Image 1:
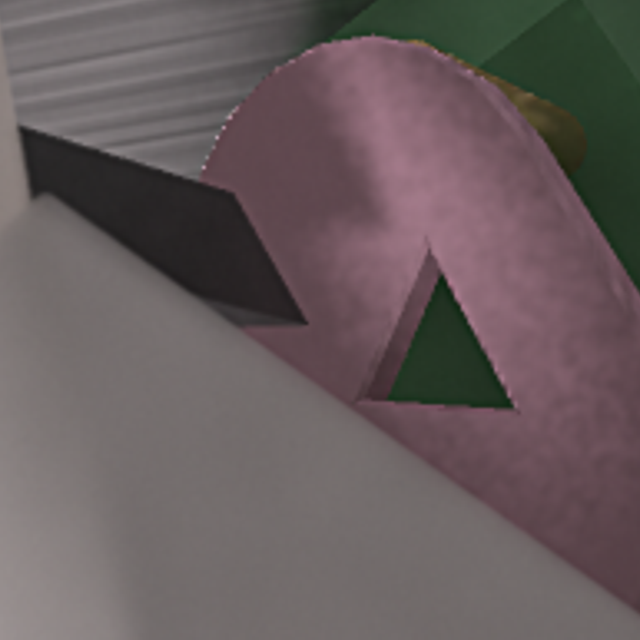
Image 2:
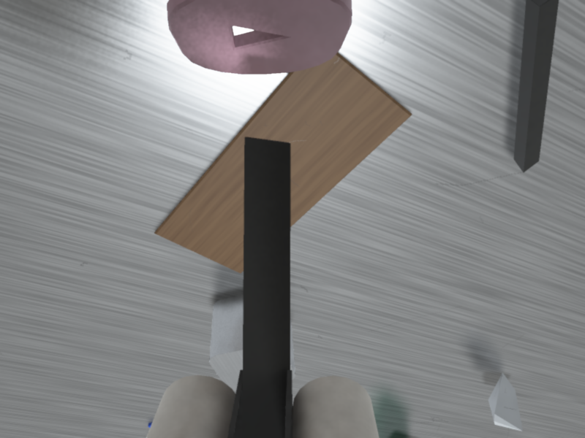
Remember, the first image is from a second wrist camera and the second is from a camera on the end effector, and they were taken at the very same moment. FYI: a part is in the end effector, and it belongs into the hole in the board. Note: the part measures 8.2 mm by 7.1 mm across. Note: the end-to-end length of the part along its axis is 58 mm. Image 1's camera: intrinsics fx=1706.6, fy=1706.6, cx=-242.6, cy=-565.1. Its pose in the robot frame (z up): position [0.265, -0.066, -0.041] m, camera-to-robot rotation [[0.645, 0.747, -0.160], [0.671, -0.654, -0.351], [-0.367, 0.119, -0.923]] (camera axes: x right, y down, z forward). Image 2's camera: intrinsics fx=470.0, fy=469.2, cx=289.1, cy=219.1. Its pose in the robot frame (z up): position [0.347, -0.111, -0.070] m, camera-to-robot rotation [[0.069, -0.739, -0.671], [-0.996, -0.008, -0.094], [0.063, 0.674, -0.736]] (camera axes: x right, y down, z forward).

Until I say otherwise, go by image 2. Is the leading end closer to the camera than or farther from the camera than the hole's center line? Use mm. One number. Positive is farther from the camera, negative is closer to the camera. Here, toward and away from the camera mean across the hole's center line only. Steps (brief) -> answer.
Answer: Image 2: leading end at (261, 142), hole at (251, 38)
Image 1: leading end at (242, 281), hole at (431, 349)
Let g be the gap along the axis, d the offset away from image 2's camera, and s the offset to the right in image 2
s ≈ 0.9 mm
In image 2 it looks 16.0 mm out along the axis: 0.94 g + 0.34 d = 16.0
In image 1 it looks -0.2 mm across the axis (down is positive): -0.73 d + 0.68 s = -0.2
Solving: g = 16.6 mm, d = 1.1 mm
Answer: 1.1
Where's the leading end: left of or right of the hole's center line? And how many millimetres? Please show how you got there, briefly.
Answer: Leading end at (261, 142), hole at (251, 38)
Gap along the axis ≈ 16.6 mm
Pushed straight in, it lands at (257, 40)
Its miss has a component of 5.9 px right
Scale that way ≈ 6.18 px/mm
Offset = 5.9 / 6.18 = 1.0 mm
Answer: Right, 1.0 mm
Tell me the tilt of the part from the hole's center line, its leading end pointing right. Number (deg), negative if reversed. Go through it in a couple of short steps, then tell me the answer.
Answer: Leading end at (261, 142)
30 mm back along its center line: (260, 327)
If it were straight, that would be at (270, 323)
The difference has a component of 9.4 px left
At about 6.16 px/mm, that's 9.4 / 6.16 = 1.5 mm
Its rear end leans asin(1.5 / 30) = 3° that way, so its leading end points right
Answer: 3
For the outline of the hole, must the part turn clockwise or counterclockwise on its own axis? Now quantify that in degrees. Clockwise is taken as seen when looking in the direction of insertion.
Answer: Clockwise, 4°
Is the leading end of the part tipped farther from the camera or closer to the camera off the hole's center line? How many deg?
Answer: Farther, 6°
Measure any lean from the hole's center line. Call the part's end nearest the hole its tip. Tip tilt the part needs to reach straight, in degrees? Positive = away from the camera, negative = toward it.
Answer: -6°
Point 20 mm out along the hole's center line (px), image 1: (224, 279)
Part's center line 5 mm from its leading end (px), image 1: (193, 268)
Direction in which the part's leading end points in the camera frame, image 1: [0.71, 0.42, 0.56]
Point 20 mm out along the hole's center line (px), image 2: (256, 162)
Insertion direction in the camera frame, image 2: [-0.04, -1.00, -0.02]
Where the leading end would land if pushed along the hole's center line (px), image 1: (410, 339)
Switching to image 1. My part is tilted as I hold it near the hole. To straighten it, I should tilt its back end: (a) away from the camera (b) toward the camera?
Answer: a
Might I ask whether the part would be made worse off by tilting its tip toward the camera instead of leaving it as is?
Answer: No
